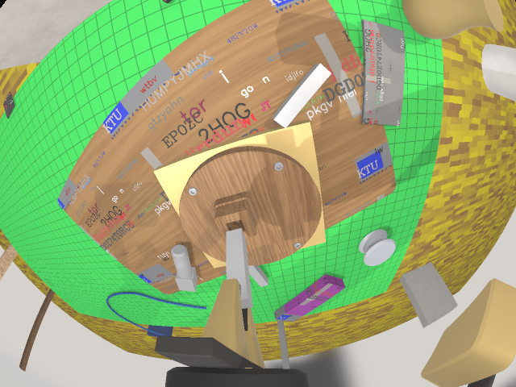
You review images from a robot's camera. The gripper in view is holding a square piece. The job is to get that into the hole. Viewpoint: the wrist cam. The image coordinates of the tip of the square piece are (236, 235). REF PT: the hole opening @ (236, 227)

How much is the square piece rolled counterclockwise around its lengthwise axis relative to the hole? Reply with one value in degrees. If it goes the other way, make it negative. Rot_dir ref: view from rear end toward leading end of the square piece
-3
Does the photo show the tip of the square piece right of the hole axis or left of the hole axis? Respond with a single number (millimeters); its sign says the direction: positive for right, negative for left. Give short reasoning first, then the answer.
Leading end at (236, 235), hole at (236, 227)
Gap along the axis ≈ 7.6 mm
Pushed straight in, it lands at (236, 228)
Its miss has a component of 0.5 px right
Scale that way ≈ 1.3 px/mm
Offset = 0.5 / 1.3 = 0.4 mm
=> 0.4
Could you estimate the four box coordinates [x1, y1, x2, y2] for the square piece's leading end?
[226, 227, 245, 242]
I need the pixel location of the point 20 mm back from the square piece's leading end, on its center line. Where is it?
(237, 255)
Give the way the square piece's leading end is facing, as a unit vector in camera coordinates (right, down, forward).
[-0.12, -0.56, 0.82]
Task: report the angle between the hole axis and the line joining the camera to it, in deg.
42
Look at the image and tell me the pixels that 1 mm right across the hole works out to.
1.3
